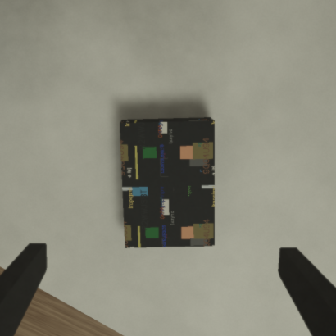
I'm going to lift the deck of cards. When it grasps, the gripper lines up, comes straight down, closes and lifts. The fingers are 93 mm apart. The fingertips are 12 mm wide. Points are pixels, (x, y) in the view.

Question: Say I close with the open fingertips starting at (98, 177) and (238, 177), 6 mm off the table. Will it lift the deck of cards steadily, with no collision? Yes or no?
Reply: Yes
